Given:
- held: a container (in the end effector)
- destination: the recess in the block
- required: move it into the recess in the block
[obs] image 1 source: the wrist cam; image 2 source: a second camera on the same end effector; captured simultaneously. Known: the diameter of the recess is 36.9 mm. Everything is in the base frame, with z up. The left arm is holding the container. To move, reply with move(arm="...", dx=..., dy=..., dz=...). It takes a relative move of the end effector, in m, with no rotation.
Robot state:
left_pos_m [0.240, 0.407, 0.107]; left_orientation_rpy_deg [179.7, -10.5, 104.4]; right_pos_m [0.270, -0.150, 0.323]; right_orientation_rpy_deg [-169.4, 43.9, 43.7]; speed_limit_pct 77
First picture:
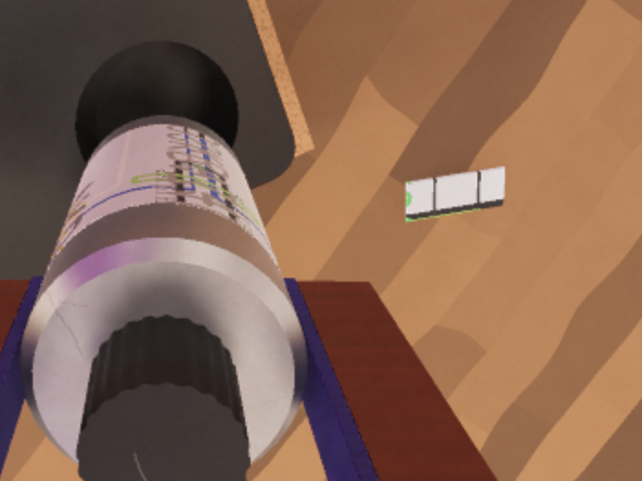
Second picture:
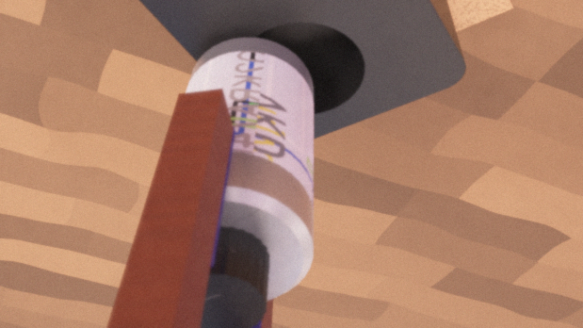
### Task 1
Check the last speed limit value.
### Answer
77%

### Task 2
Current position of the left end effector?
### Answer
[0.240, 0.407, 0.107]

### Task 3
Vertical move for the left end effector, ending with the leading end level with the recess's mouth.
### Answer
move(arm="left", dx=0.000, dy=0.000, dz=-0.004)
